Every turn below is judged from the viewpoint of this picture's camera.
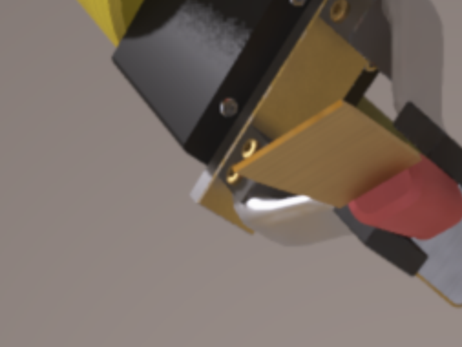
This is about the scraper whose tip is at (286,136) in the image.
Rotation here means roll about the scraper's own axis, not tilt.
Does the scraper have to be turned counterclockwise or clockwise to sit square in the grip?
counterclockwise
